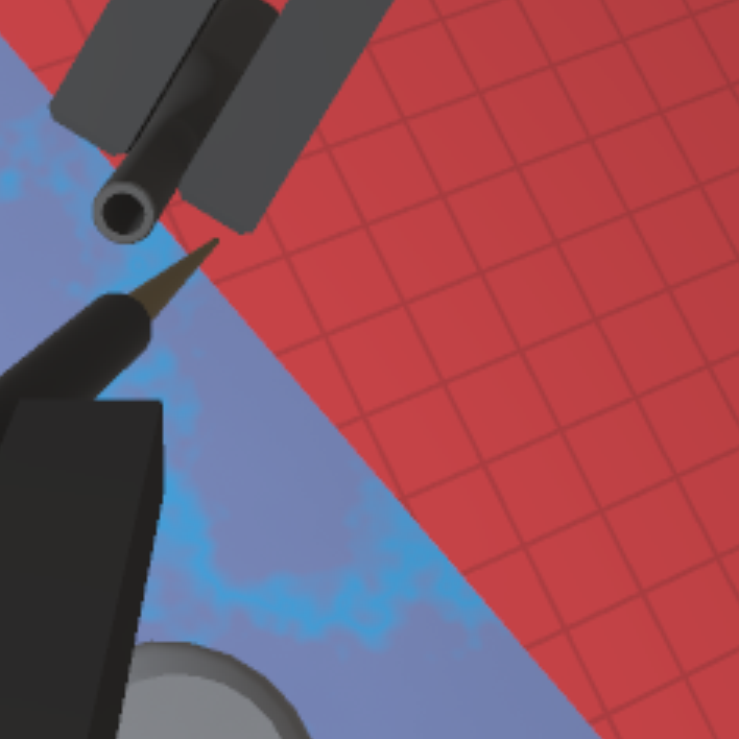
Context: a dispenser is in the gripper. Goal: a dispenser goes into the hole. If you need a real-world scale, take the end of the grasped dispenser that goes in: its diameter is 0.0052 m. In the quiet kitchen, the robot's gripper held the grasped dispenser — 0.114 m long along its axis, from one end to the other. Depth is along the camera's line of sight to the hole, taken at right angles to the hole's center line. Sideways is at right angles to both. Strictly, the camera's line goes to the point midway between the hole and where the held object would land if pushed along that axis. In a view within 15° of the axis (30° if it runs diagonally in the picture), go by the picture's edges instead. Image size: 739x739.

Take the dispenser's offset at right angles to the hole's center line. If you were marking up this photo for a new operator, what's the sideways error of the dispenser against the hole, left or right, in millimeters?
Right, 13 mm
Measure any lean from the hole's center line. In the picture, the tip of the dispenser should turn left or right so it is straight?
left
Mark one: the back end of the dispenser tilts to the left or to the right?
left
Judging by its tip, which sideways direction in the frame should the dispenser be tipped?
Left
